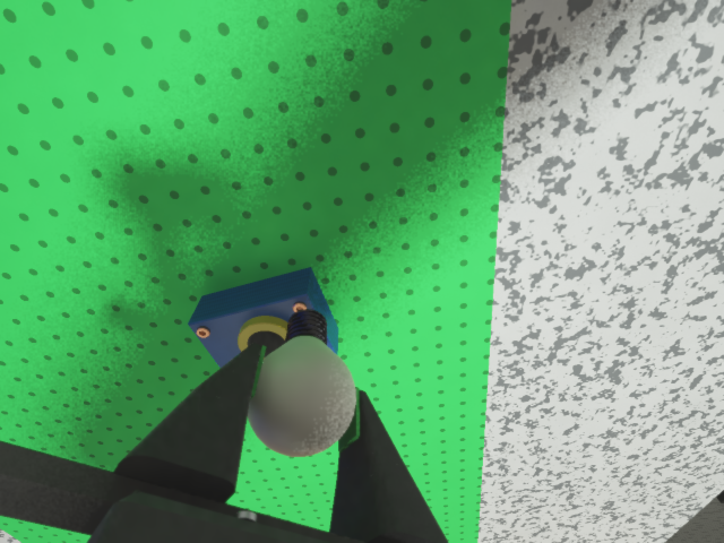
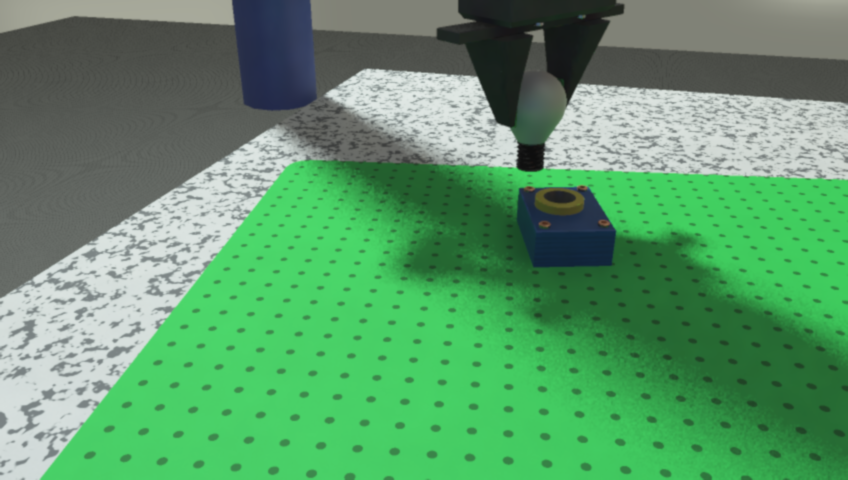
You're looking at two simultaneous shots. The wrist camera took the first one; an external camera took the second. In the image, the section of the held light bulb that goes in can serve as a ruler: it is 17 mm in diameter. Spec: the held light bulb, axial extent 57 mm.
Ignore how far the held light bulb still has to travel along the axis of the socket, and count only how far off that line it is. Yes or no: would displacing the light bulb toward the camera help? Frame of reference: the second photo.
Yes
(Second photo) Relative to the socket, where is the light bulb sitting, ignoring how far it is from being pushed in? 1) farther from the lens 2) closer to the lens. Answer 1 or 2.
1
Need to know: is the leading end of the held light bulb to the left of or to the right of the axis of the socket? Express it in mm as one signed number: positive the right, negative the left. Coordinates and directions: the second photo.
-18
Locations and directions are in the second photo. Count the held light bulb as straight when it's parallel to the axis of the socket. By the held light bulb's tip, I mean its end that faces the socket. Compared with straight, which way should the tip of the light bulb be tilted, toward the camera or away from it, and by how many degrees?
Away from the camera, 2°
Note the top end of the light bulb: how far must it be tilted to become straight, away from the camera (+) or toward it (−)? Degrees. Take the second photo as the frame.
-2°
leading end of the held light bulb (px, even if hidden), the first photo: (307, 323)
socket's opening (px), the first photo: (267, 345)
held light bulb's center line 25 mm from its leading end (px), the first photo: (304, 367)
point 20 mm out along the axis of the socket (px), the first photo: (258, 378)
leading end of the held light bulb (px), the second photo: (530, 167)
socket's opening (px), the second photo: (559, 196)
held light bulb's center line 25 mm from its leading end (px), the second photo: (532, 126)
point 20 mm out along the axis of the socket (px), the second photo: (562, 163)
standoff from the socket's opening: 8 mm
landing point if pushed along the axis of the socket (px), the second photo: (529, 179)
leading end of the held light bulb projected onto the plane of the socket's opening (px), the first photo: (309, 311)
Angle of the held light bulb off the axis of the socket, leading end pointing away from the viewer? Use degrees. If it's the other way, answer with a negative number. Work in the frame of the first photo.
2
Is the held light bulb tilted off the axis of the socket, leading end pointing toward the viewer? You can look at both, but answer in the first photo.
no
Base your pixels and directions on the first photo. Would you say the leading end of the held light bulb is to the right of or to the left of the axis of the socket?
right
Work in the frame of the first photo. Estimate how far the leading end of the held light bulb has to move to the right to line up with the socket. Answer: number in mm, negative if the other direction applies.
-16
